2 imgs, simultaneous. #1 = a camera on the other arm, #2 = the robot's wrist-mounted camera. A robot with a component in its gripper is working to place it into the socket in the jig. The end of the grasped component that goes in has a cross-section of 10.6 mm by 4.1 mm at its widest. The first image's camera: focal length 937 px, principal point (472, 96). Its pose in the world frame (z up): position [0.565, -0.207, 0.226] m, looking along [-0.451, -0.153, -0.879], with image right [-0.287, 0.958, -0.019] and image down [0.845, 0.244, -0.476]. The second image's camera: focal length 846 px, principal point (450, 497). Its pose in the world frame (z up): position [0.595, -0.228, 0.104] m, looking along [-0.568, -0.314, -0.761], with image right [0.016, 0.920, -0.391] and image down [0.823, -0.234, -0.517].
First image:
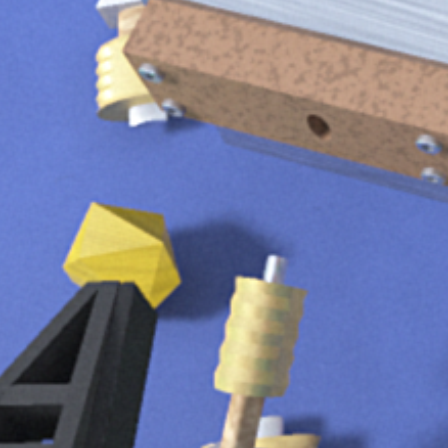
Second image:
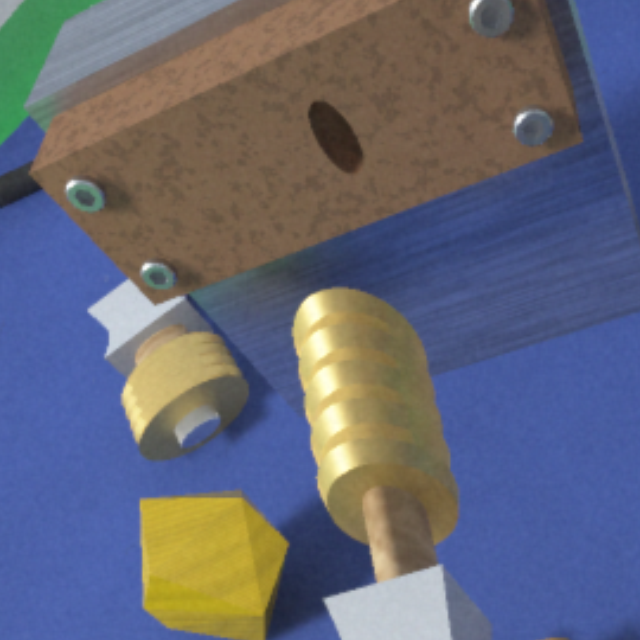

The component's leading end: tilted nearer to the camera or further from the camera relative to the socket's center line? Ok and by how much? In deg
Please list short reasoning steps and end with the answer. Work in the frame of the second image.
If it were straight, the component would be seen about 44° from end-on
It's seen about 53° from end-on
Its back end leans 53 - 44 = 9° further from the camera, so its leading end points nearer to the camera
Answer: Nearer, 9 degrees
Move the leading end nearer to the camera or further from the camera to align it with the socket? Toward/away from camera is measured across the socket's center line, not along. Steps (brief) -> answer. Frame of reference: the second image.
The second image: leading end at (357, 322), socket at (336, 138)
The first image: leading end at (278, 258), socket at (319, 127)
Let g be the gap along the axis, d the offset away from the second image's camera, and s the offset to the right in the second image
s ≈ 4.4 mm
In the second image it looks 20.8 mm out along the axis: 0.54 g + 0.84 d - 0.03 s = 20.8
In the first image it looks 28.4 mm out along the axis: 0.93 g + 0.36 d + 0.09 s = 28.4
Solving: g = 27.2 mm, d = 7.4 mm
Answer: Nearer
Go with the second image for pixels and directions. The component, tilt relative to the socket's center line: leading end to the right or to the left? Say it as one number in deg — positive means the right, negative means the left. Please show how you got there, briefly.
Leading end at (357, 322)
30 mm back along its center line: (401, 538)
If it were straight, that would be at (346, 521)
The difference has a component of 58.7 px to the right
At about 9.24 px/mm, that's 58.7 / 9.24 = 6.4 mm
Its back end leans asin(6.4 / 30) = 12° that way, so its leading end points to the left
Answer: -12
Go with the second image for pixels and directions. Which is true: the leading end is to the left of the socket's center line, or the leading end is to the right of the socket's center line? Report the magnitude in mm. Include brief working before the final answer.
Leading end at (357, 322), socket at (336, 138)
Gap along the axis ≈ 27.3 mm
Pushed straight in, it lands at (364, 189)
Its miss has a component of 31.5 px to the right
Scale that way ≈ 7.21 px/mm
Offset = 31.5 / 7.21 = 4.4 mm
Answer: Right, 4.4 mm
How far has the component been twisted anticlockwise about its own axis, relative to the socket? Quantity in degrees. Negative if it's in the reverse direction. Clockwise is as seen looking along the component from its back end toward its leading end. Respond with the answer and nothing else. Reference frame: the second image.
-8
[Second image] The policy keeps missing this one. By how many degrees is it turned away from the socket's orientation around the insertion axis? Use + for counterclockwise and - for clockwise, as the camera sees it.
-8°
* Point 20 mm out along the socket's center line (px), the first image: (284, 211)
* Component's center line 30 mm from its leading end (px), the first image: (246, 407)
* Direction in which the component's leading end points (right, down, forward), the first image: [0.16, -0.95, 0.25]
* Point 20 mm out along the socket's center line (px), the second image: (328, 233)
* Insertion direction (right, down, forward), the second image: [-0.02, -0.82, 0.57]
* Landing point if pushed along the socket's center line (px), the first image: (324, 144)
